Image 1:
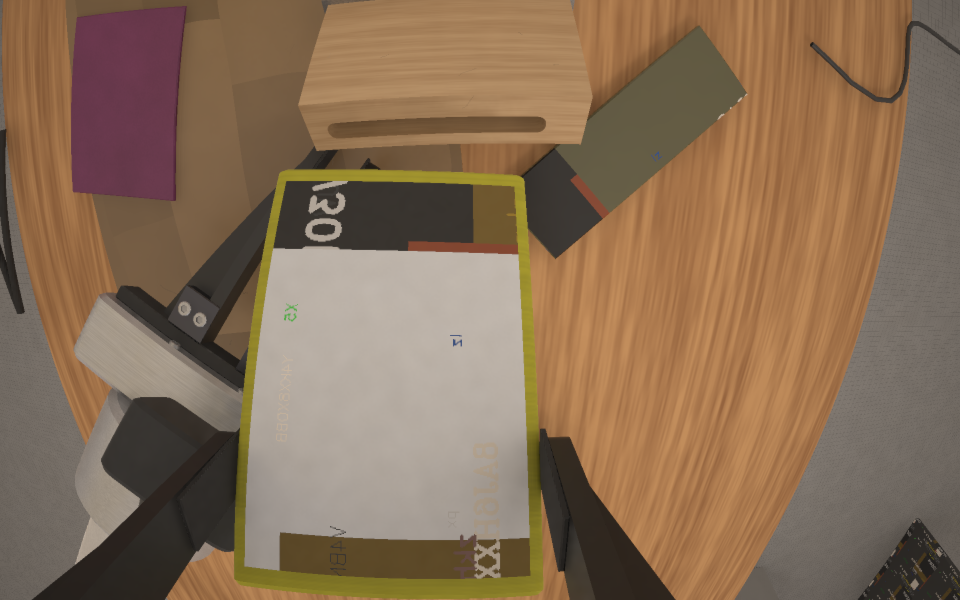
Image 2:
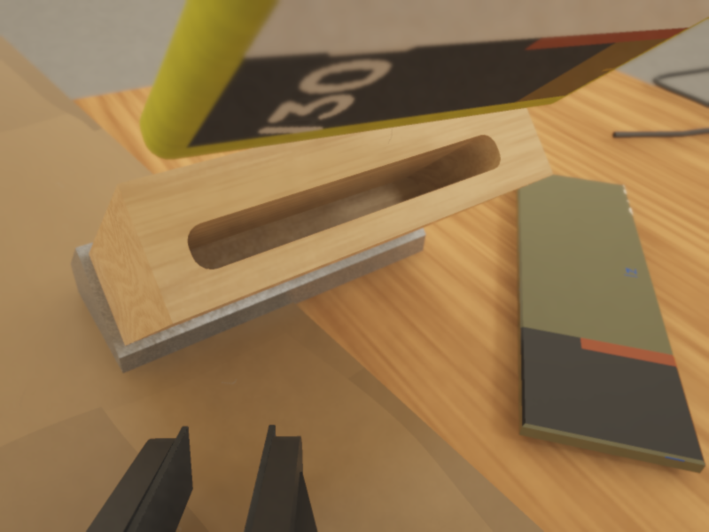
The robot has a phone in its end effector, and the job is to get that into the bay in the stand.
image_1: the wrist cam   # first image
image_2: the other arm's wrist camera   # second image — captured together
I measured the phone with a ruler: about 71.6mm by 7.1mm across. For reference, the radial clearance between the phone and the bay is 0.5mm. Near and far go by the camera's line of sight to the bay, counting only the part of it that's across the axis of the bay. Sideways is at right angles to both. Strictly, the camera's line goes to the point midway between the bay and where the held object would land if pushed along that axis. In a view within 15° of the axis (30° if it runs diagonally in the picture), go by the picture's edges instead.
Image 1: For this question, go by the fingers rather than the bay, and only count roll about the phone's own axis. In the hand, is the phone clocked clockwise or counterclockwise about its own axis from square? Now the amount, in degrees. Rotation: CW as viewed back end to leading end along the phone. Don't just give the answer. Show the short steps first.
Across its leading end, its midline runs from (286, 174) to (517, 179)
Square in the fingers, that would run from (289, 181) to (519, 172)
So it's rolled about 6° clockwise
=> 6° clockwise
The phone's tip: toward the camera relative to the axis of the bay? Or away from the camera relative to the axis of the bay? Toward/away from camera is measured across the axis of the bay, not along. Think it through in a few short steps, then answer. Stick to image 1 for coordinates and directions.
Image 1: leading end at (400, 174), bay at (435, 125)
Image 2: leading end at (385, 107), bay at (367, 192)
Let g be the gap along the axis, d the offset away from image 1's camera, and s the offset to the right in image 1
s ≈ -9.8 mm
In image 1 it looks 14.5 mm out along the axis: 0.75 g + 0.67 d + 0.03 s = 14.5
In image 2 it looks -9.5 mm across the axis (down is positive): 0.95 d + 0.31 s = -9.5
Solving: g = 25.8 mm, d = -6.8 mm
=> toward
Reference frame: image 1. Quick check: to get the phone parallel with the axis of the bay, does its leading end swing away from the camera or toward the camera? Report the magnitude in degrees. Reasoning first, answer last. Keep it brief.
If it were straight, the phone would be seen about 54° from end-on
It's seen about 54° from end-on
Its back end leans 54 - 54 = 0°
=> 0°
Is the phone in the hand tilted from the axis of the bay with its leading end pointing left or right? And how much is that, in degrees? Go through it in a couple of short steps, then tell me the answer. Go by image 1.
Leading end at (400, 174)
50 mm back along its center line: (389, 342)
If it were straight, that would be at (389, 342)
The difference has a component of 0.0 px left
At about 4.06 px/mm, that's 0.0 / 4.06 = 0.0 mm
Its back end leans asin(0.0 / 50) = 0° that way
=> 0°
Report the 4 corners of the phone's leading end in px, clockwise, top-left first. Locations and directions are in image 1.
(284, 169), (518, 175), (516, 184), (287, 178)
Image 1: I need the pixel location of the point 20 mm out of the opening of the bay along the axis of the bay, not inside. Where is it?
(433, 174)
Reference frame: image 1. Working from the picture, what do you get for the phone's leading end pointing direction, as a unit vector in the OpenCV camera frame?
[-0.01, -0.92, 0.38]
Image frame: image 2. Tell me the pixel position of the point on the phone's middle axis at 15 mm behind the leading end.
(445, 59)
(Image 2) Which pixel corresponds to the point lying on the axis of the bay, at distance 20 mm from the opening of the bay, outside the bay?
(426, 157)
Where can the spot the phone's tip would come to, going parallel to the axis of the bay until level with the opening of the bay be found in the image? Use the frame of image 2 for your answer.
(313, 164)
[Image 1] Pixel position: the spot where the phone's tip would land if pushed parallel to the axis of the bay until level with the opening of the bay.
(406, 110)
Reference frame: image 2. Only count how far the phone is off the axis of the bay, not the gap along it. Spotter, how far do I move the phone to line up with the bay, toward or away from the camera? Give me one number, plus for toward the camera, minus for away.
-6.5 mm
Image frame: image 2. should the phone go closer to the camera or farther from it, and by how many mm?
farther from the camera, 6.5 mm
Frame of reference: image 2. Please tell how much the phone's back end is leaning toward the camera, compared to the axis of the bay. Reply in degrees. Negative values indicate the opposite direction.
0
